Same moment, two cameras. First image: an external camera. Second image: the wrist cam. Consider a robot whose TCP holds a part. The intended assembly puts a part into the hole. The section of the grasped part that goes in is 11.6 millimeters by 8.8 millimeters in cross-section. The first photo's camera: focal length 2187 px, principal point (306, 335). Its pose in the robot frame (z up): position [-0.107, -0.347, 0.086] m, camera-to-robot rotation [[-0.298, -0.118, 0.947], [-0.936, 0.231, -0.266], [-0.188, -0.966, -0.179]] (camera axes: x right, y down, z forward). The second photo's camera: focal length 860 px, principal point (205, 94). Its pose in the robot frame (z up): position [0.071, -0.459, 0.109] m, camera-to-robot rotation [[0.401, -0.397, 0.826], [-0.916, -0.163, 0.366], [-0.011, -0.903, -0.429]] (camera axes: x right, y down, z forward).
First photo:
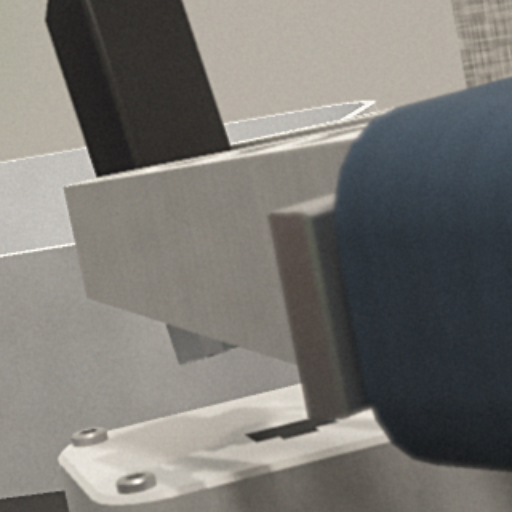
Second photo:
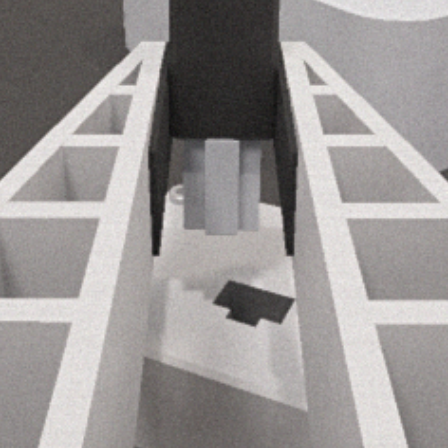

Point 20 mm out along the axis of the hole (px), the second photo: (255, 194)
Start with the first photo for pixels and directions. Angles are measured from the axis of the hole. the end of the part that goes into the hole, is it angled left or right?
right
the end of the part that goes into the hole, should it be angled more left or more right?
left
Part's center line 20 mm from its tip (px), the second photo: (222, 99)
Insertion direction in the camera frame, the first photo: [0.19, 0.97, 0.18]
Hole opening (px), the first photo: (291, 428)
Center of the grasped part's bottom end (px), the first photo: (226, 351)
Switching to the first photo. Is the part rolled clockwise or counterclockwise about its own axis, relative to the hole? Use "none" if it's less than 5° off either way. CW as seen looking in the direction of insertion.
Counterclockwise
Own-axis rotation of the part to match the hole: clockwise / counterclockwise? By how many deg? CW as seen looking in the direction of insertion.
24° clockwise
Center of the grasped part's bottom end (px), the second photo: (221, 222)
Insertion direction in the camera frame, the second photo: [0.01, 0.90, 0.43]
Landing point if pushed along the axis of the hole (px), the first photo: (243, 437)
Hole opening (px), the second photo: (253, 301)
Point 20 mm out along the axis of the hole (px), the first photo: (263, 285)
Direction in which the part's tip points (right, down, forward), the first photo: [0.31, 0.95, -0.01]
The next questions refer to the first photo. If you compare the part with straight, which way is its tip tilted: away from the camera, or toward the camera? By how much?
Toward the camera, 11 degrees
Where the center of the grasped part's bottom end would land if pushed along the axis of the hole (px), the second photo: (221, 285)
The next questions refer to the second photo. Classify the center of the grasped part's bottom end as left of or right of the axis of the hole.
Left
